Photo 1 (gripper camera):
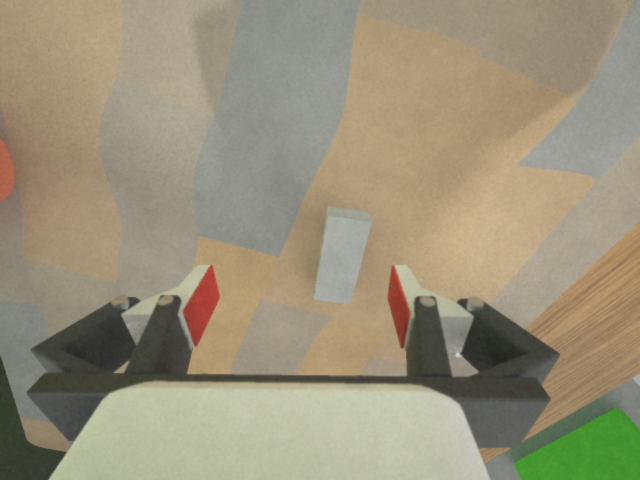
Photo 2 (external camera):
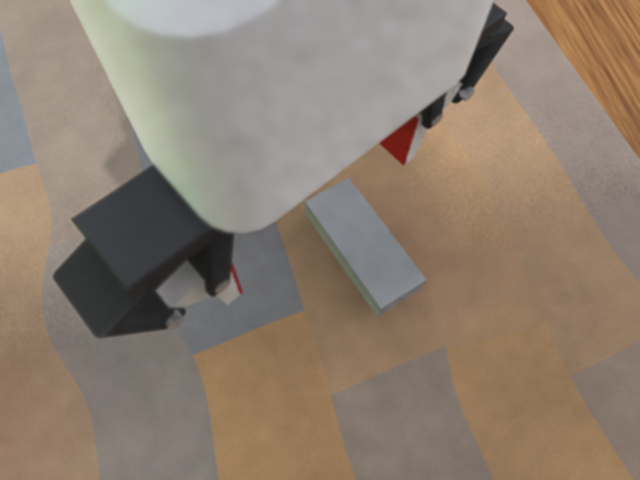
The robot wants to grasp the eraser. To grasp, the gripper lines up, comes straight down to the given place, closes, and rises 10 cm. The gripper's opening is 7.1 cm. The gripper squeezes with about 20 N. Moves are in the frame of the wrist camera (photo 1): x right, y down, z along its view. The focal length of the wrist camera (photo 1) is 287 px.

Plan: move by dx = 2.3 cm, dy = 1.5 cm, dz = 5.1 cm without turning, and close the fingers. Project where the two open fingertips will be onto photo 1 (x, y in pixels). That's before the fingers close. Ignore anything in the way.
(286, 294) and (406, 294)

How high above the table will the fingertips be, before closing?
0.4 cm

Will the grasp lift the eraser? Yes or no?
Yes

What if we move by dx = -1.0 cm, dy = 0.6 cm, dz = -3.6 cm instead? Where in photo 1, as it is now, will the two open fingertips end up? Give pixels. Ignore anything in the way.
(136, 321) and (384, 322)

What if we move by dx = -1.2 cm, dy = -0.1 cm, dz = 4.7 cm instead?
(224, 268) and (347, 268)

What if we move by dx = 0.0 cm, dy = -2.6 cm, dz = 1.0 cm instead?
(225, 219) and (383, 219)
